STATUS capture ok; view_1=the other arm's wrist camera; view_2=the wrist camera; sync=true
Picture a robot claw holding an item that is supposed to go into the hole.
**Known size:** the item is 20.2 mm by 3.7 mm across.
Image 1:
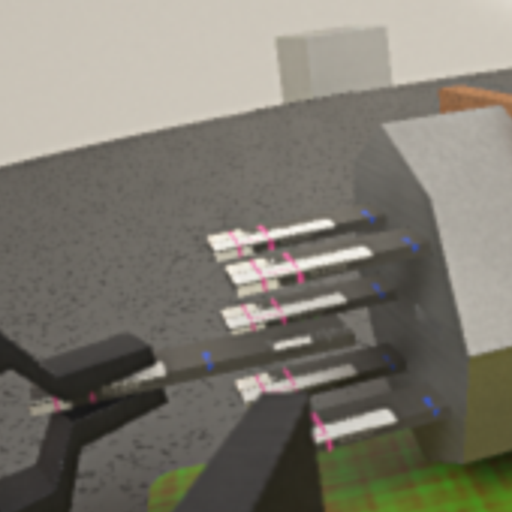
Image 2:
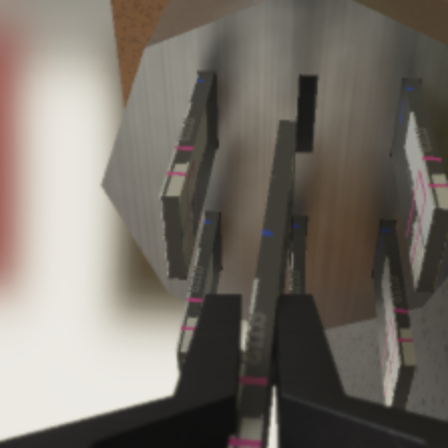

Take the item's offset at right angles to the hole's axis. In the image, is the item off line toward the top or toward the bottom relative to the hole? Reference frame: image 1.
Toward the top
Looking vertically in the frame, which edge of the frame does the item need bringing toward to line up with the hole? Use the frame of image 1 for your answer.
The bottom edge
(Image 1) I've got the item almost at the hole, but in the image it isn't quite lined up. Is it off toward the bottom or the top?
top
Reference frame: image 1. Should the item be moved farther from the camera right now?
Yes
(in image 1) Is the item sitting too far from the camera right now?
No
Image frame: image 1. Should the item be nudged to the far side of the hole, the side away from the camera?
Yes
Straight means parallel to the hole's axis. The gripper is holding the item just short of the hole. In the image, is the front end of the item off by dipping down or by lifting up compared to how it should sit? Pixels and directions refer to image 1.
down
